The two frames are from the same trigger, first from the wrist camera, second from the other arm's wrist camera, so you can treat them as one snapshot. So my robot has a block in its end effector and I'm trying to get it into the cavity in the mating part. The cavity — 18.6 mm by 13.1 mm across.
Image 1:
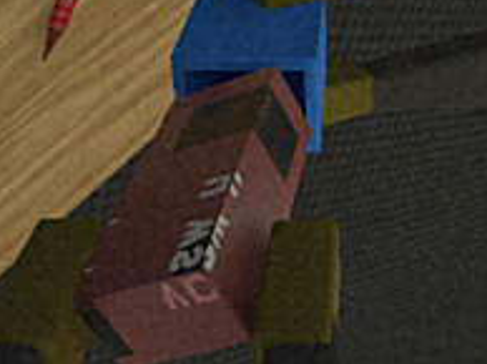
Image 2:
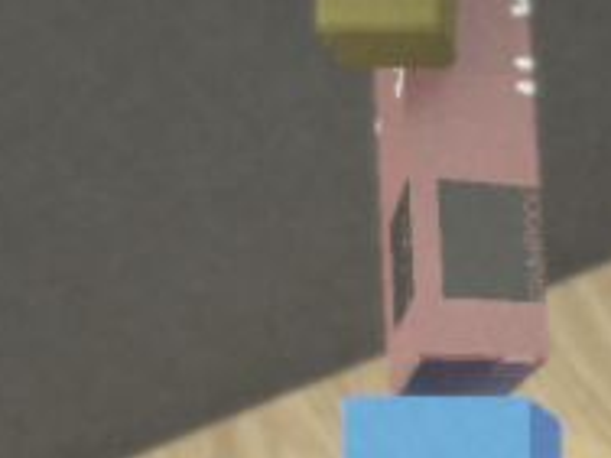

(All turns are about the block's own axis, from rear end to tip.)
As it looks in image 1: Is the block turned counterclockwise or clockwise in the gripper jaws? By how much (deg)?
counterclockwise, 23.3°
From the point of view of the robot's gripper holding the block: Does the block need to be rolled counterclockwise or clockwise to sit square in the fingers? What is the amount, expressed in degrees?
clockwise, 23.3°
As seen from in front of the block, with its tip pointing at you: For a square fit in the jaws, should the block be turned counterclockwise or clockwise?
counterclockwise
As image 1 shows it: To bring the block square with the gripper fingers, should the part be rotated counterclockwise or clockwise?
clockwise
